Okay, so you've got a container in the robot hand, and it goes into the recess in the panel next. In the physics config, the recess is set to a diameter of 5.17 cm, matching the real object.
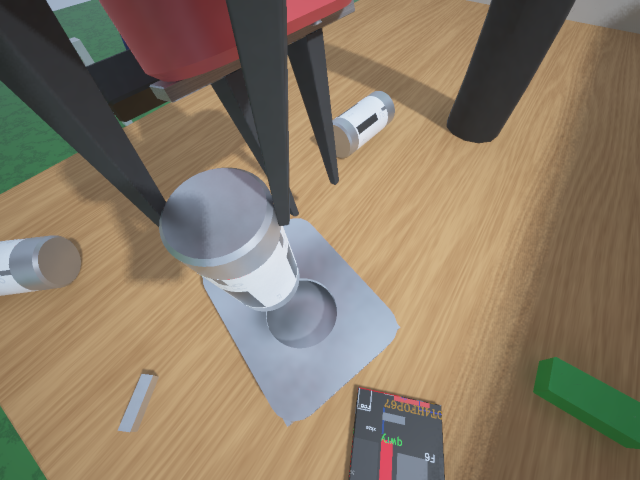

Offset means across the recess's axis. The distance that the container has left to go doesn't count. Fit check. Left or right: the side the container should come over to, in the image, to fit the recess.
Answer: Right
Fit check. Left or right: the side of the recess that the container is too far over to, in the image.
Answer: Left
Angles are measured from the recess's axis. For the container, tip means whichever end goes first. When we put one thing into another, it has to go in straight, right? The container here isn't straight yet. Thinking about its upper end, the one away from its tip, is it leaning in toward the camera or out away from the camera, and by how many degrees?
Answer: In toward the camera, 7.3 degrees.
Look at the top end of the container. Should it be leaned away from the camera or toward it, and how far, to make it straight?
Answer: Away from the camera, 7.3 degrees
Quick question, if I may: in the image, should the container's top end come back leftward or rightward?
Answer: It should come back 5.1° rightward.
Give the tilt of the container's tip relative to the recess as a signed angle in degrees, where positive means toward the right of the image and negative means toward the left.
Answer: +5.1°
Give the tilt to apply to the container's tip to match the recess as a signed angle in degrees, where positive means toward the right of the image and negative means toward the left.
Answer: -5.1°
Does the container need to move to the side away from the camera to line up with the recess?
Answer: No
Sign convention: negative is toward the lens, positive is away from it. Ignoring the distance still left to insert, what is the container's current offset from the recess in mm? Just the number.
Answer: 18.5
